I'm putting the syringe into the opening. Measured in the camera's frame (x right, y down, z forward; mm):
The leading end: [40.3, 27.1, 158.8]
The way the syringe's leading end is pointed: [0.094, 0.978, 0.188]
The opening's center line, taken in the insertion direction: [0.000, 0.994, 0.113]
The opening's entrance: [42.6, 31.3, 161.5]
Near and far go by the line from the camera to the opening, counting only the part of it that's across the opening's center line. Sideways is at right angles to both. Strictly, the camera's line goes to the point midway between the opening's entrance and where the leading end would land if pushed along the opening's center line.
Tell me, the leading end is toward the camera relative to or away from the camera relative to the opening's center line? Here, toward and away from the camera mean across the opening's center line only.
toward
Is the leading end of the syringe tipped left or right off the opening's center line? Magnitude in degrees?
4° right
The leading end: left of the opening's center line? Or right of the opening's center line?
left
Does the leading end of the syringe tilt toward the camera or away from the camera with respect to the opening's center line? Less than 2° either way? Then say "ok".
away
